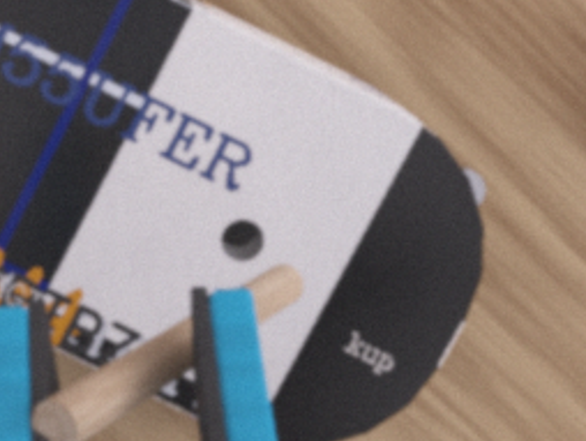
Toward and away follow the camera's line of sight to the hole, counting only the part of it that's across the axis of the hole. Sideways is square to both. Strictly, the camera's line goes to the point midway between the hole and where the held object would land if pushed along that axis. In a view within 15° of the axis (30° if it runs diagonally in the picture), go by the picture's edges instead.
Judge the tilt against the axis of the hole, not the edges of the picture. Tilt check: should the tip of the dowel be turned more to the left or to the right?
left
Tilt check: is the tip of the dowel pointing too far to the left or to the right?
right
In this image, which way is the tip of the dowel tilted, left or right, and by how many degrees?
Right, 28.4 degrees
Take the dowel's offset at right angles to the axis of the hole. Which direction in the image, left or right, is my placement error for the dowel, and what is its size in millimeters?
Right, 2 mm
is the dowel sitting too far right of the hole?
yes
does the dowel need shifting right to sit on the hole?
no
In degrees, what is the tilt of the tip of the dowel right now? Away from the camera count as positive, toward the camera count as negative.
+13.1°
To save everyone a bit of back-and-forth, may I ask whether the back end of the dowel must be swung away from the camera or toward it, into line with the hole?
Away
